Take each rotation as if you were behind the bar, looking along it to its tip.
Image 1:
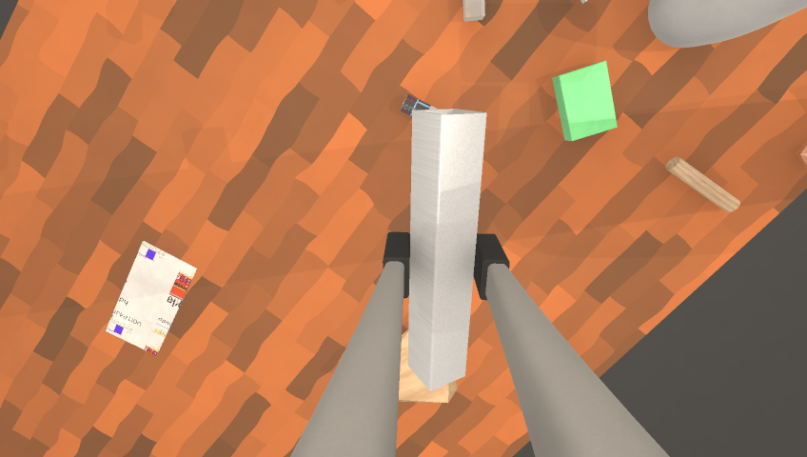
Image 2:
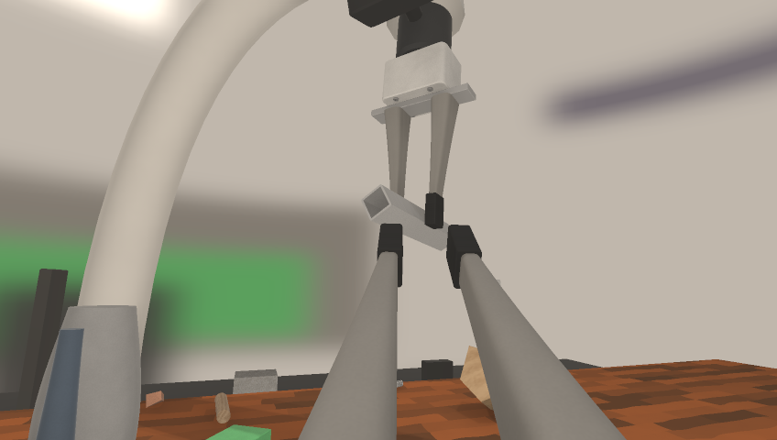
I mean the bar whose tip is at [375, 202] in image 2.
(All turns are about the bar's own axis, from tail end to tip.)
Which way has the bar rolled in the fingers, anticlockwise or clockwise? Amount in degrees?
31.4° clockwise
